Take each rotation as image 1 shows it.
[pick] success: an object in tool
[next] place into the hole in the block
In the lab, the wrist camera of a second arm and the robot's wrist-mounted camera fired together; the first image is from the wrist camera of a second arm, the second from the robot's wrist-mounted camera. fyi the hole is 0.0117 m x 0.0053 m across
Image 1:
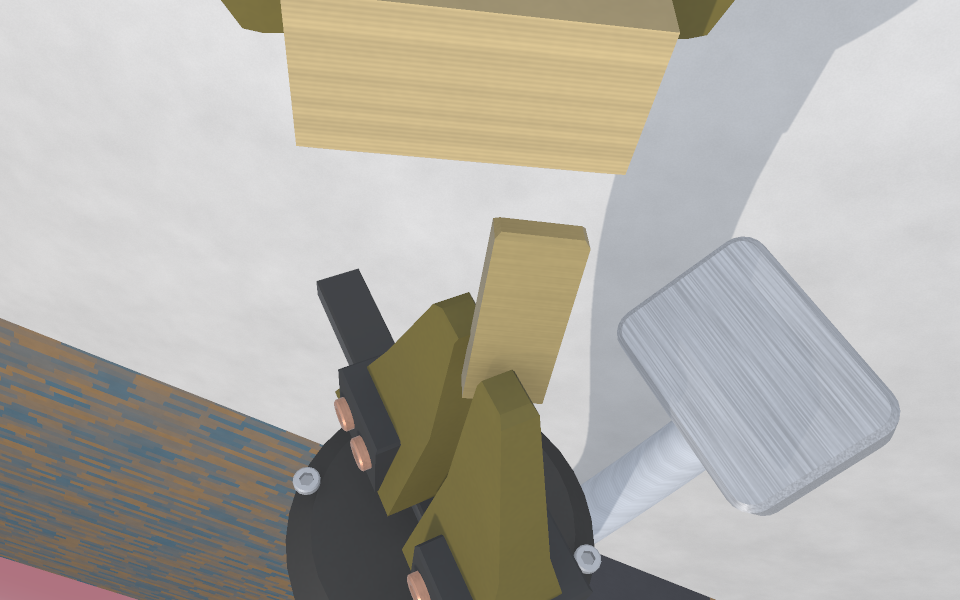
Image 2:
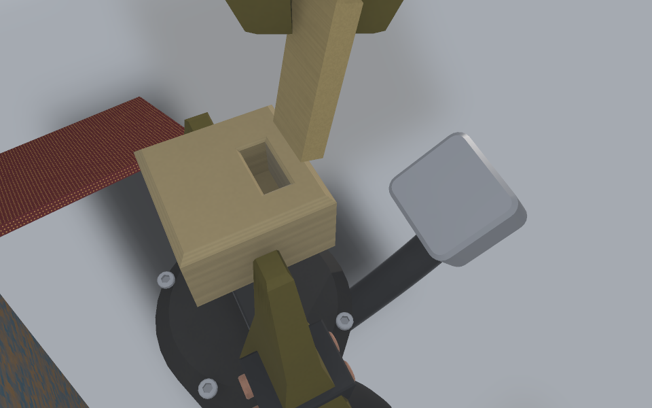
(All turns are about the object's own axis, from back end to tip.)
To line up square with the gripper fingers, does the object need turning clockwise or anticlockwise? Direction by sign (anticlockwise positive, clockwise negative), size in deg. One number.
+27
